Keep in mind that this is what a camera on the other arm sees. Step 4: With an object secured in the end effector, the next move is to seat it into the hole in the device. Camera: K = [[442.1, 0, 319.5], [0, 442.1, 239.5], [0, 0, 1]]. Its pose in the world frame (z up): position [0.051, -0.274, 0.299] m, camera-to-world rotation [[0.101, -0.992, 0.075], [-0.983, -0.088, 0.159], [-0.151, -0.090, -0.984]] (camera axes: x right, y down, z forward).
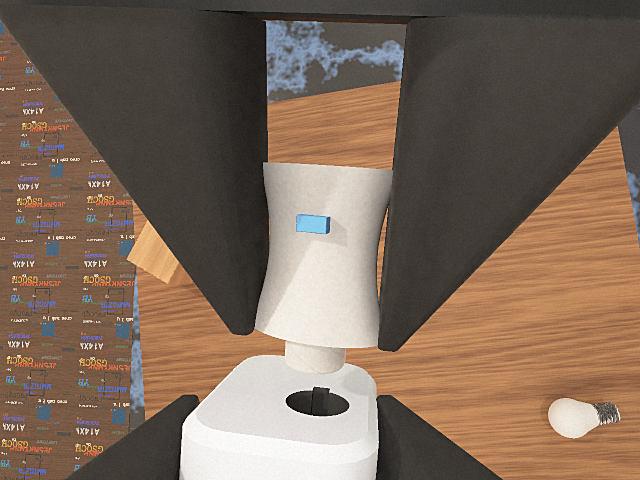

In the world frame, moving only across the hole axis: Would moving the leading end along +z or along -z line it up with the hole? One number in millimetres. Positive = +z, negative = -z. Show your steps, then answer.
Move right ≈ 1.0 mm, along [0.02, -0.99, -0.14]
Move farther from the camera ≈ -2.6 mm, along [0.11, 0.14, -0.98]
z: 1.0 × -0.14 + -2.6 × -0.98 = 2.4 mm
=> 2.4

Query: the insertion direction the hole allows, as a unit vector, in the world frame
[-0.99, -0.01, -0.11]

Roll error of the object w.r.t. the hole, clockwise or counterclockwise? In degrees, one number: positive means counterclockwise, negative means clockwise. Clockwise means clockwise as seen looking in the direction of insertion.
-9

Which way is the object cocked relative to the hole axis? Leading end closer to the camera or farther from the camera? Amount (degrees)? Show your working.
Leading end at x=314, y=361
30 mm back along its center line: x=327, y=185
If it were straight, that would be at x=328, y=186
The difference has a component of 1.7 px closer to the camera
At about 0.56 px/mm, that's 1.7 / 0.56 = 3.0 mm
Its rear end leans asin(3.0 / 30) = 6° that way, so its leading end points farther from the camera
=> 6° farther

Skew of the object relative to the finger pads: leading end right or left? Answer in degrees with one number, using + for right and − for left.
0

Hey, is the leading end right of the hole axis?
No

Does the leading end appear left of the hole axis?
Yes

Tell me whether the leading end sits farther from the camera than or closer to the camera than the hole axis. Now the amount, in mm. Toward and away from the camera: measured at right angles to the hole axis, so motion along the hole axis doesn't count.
2.6 mm farther

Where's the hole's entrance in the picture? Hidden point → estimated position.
x=317, y=402

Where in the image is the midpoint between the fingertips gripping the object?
x=318, y=320

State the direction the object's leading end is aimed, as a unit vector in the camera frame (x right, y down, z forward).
[-0.07, 0.99, 0.13]

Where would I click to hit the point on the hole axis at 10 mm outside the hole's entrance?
x=322, y=342

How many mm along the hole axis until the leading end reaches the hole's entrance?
5.9 mm

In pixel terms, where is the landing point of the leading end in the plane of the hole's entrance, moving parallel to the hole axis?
x=312, y=395
